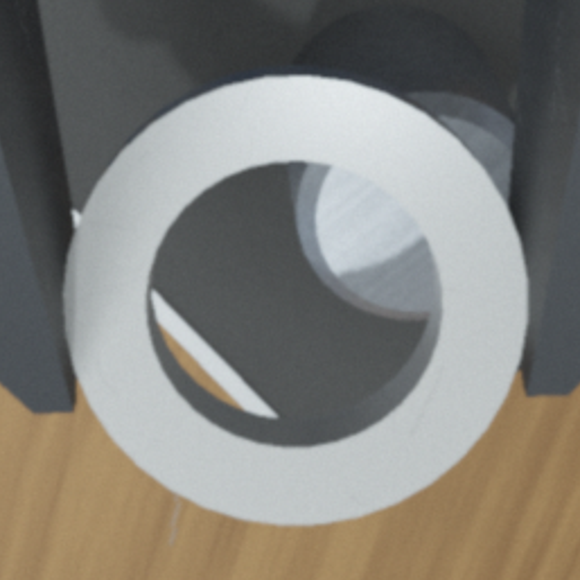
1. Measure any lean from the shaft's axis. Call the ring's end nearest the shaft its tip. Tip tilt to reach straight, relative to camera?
13° toward the camera.

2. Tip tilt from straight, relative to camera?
13° away from the camera.

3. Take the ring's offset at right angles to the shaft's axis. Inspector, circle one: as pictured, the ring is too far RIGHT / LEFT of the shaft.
Left

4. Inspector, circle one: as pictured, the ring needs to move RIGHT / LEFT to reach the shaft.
Right

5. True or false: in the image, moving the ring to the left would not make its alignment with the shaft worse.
False
